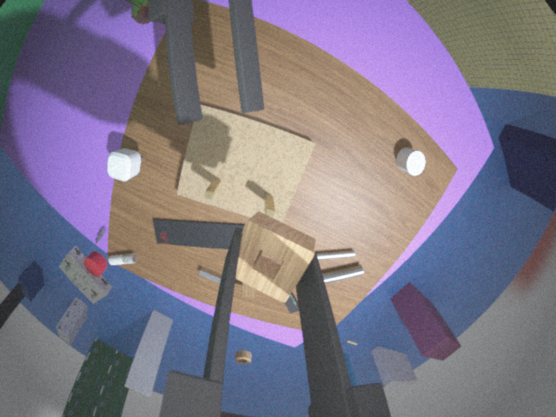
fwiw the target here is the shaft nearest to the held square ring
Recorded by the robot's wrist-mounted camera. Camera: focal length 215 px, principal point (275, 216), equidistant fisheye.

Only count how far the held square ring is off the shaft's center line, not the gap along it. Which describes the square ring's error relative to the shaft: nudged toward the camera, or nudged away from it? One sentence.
It's nudged toward the camera.

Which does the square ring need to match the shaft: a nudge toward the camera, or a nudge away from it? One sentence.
It needs a nudge away from the camera.

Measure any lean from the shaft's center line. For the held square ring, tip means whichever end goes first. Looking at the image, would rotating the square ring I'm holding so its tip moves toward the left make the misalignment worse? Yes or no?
No

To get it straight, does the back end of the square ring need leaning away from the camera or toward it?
Away from the camera

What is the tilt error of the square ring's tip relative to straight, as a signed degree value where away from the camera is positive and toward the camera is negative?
+10°
